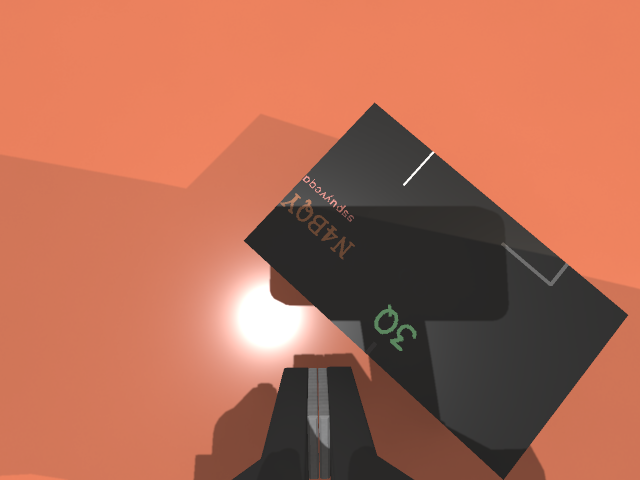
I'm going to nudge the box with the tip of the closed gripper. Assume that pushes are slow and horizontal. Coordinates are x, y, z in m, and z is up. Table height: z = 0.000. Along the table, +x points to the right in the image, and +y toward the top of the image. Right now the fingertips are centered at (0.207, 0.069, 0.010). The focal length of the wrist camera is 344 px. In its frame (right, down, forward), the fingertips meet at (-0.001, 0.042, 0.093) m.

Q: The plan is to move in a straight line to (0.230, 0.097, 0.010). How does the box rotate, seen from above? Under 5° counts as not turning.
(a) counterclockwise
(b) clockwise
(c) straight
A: c

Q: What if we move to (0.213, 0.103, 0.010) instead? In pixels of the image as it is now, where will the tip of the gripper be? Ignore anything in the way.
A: (340, 270)

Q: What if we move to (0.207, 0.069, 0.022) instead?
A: (318, 410)

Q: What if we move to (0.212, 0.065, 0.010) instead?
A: (337, 411)

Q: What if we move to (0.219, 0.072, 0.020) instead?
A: (366, 391)
